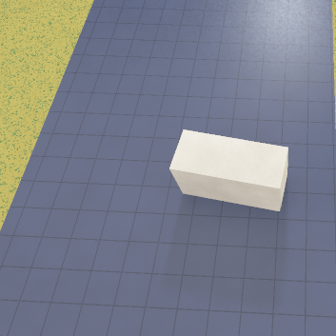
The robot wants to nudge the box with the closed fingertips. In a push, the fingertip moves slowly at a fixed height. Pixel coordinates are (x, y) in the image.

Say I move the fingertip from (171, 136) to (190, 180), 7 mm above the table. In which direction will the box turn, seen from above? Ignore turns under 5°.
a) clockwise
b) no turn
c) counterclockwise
c
